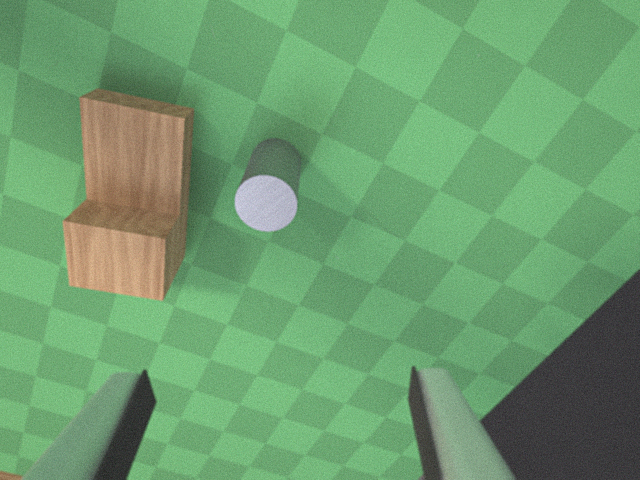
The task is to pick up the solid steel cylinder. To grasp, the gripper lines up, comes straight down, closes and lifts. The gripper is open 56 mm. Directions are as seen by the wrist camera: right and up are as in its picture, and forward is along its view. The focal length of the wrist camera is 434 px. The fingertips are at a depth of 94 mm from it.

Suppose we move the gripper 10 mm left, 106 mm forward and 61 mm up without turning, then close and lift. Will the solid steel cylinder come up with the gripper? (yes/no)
yes
